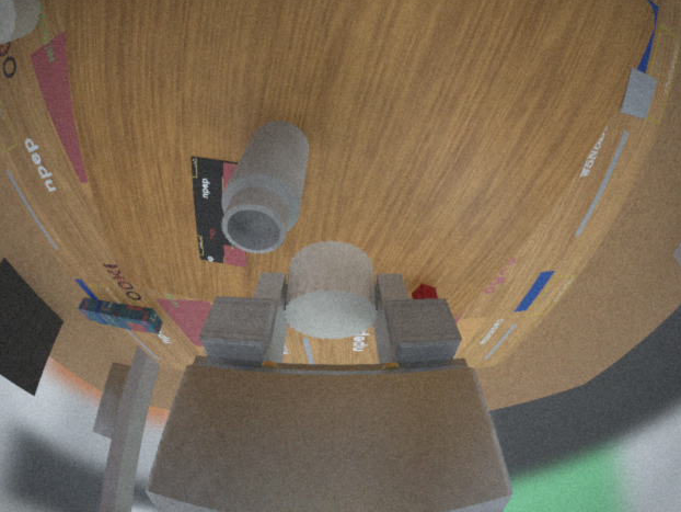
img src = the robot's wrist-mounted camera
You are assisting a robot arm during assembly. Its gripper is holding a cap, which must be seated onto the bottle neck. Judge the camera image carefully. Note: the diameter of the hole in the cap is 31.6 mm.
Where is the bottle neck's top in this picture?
(253,231)
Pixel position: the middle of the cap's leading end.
(331,270)
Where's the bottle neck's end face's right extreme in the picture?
(284,235)
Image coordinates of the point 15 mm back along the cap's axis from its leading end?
(330,298)
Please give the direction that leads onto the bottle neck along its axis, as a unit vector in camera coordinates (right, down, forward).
[0.00, -0.72, 0.70]
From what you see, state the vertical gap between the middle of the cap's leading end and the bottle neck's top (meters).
0.009 m
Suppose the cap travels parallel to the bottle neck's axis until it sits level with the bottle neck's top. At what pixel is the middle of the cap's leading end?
(331,255)
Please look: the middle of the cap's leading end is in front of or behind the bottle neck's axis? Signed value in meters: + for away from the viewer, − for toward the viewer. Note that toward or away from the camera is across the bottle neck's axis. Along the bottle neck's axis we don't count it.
0.008
